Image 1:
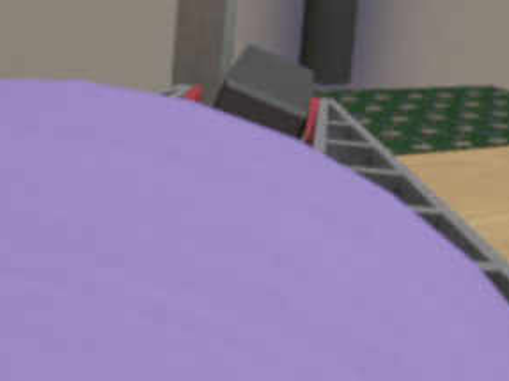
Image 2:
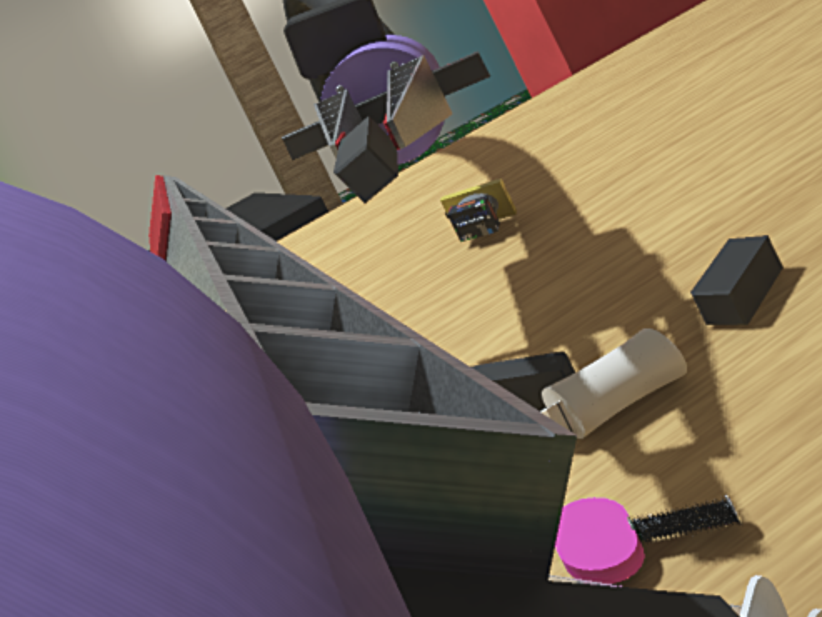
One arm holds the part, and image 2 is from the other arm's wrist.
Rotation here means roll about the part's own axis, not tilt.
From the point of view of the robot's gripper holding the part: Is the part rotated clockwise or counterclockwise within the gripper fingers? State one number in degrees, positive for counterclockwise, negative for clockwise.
-18

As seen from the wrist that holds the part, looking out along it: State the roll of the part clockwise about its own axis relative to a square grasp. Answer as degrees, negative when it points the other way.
18

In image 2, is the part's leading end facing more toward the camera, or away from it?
Toward

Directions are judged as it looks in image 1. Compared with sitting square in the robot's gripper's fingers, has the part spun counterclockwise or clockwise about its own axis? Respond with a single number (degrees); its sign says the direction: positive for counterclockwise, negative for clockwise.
-18
